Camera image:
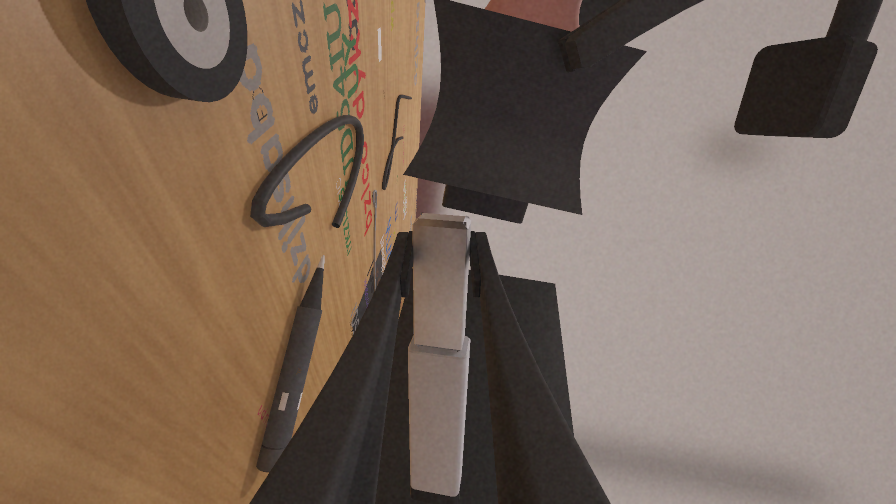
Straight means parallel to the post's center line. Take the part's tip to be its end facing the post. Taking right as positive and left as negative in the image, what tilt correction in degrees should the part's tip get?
10.8°

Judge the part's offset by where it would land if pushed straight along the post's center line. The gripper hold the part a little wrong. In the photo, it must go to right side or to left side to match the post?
Left side

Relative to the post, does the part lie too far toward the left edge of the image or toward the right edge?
It lies too far toward the right edge.
